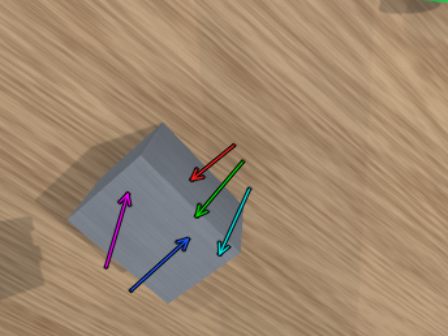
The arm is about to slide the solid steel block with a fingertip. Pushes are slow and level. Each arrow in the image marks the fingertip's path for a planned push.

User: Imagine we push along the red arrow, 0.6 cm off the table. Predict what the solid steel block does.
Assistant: It slides along with almost no turn.
